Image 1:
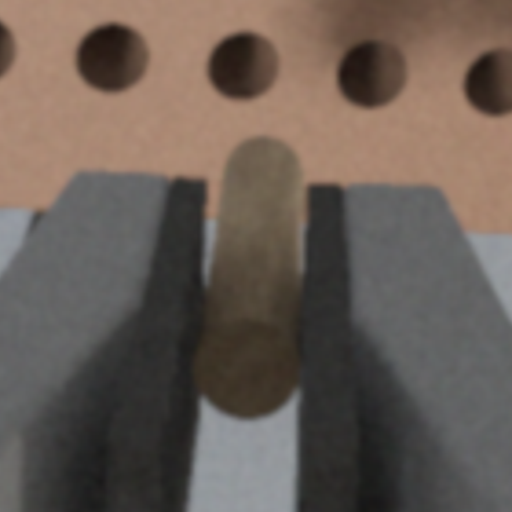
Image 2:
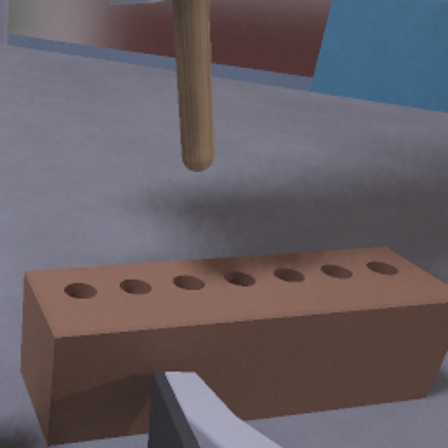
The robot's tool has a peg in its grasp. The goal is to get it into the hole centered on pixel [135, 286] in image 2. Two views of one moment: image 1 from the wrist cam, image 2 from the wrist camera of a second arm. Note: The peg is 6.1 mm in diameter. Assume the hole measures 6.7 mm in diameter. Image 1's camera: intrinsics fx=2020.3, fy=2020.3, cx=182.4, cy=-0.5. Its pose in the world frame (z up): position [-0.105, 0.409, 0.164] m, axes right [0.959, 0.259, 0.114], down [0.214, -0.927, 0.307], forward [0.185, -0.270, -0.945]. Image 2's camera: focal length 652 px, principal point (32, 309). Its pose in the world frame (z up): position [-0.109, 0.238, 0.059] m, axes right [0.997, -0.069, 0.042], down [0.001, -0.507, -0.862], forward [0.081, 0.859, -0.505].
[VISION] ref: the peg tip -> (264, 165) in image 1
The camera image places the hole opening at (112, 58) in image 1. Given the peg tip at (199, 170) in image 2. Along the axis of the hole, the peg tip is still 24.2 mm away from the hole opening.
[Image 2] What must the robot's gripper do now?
Swing the peg's back end 12 deg right, pivoting on its tip. Shift the peg 8.7 mm left and 4.8 mm closer to the camera. Then guide it straight in.

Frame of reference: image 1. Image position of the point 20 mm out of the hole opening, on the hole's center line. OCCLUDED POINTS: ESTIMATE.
(132, 142)

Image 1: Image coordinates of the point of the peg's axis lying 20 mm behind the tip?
(257, 243)

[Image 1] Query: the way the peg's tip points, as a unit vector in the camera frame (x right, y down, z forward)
[0.06, -0.19, 0.98]

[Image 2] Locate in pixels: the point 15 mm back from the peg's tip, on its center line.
(194, 90)

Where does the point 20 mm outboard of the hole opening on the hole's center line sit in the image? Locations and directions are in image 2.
(148, 194)

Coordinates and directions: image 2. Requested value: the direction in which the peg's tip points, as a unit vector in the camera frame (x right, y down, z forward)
[0.16, 0.88, 0.44]

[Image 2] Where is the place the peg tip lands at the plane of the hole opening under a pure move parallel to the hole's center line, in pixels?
(179, 282)

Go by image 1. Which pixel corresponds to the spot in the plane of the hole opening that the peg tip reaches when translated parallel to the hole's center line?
(222, 61)
